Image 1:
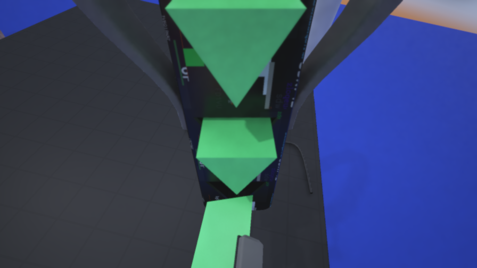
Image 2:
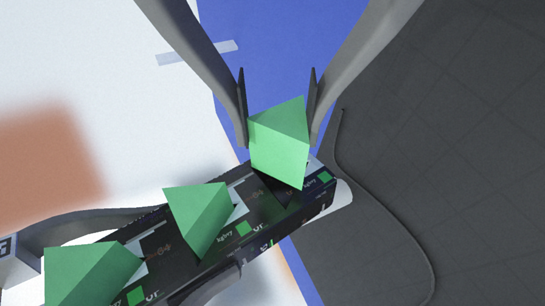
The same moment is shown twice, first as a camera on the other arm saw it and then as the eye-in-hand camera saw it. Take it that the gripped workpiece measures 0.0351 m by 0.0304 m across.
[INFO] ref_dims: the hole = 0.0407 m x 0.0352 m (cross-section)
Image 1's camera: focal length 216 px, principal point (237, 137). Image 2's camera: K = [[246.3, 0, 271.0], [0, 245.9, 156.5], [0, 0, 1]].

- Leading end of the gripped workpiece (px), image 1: (235, 206)
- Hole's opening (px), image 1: (237, 191)
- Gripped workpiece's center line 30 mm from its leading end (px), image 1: (229, 251)
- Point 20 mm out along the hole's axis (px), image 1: (236, 217)
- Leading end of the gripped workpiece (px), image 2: (283, 166)
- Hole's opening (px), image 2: (281, 176)
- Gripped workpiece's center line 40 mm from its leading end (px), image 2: (285, 122)
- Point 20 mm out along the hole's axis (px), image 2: (280, 156)
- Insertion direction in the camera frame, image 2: [0.07, 0.67, 0.74]
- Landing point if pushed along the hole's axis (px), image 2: (284, 176)
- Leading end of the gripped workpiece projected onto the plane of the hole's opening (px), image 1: (235, 192)
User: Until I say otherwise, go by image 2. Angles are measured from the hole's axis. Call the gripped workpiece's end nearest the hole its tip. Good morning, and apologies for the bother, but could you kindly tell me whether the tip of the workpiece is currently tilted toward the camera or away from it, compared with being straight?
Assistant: Away
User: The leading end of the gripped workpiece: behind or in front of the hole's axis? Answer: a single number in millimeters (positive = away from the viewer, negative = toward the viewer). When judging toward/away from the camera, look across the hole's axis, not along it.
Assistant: -0.1
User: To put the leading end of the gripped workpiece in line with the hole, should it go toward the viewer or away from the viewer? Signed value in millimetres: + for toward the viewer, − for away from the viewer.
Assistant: -0.1
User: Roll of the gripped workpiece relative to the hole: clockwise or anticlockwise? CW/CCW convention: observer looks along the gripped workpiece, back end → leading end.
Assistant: Anticlockwise
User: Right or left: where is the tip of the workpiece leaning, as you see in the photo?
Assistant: left
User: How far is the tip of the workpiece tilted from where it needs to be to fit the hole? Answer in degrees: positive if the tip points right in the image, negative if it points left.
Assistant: -3°
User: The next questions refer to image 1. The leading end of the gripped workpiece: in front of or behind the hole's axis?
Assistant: Behind
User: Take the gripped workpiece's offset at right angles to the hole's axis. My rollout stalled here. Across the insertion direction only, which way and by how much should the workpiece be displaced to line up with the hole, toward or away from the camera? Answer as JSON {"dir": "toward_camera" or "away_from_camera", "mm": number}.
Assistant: {"dir": "toward_camera", "mm": 1.3}
